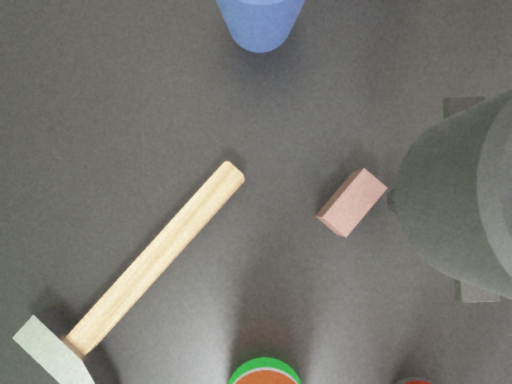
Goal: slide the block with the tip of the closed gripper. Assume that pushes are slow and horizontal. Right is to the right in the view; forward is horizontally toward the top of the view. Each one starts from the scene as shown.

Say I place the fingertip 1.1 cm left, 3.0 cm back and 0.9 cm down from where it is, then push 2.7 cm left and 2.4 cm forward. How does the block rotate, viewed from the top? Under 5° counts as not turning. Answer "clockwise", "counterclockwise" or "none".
clockwise

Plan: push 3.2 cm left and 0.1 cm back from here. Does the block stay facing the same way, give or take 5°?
No

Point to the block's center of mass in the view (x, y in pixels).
(349, 202)

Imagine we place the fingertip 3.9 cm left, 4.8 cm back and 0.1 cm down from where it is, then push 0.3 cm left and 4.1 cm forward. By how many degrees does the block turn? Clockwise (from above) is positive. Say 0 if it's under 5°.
23

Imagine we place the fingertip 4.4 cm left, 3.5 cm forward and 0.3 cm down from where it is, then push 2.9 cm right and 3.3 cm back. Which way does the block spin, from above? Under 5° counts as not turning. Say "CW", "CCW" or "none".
CW

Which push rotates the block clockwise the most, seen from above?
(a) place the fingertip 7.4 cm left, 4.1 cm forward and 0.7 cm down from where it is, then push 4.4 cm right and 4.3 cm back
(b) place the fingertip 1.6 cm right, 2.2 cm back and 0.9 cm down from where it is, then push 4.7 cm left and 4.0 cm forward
(a)

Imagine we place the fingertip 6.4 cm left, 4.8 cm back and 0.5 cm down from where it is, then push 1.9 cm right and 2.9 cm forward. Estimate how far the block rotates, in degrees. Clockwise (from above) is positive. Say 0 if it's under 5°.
0

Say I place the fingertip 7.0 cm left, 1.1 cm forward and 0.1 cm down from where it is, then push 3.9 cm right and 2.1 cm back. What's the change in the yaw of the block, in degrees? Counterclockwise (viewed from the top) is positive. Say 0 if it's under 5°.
47

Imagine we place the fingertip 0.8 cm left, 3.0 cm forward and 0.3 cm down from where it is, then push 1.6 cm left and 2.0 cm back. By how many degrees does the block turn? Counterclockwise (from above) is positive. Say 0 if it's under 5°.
0

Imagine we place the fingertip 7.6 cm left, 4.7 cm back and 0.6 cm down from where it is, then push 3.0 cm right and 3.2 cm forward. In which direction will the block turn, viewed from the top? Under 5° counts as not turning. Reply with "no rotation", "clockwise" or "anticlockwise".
no rotation
